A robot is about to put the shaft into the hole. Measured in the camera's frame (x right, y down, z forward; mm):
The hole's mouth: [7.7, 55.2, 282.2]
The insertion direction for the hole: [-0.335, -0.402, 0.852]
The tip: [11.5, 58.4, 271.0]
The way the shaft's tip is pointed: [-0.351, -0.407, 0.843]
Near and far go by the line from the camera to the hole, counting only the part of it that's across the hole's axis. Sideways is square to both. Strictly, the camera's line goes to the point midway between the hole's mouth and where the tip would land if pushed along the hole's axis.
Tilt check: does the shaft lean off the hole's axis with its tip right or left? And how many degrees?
left, 1°
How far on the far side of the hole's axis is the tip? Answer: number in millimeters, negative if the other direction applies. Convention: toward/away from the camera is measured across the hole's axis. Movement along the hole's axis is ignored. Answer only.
-2
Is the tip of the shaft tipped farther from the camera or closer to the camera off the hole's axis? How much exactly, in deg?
closer, 1°
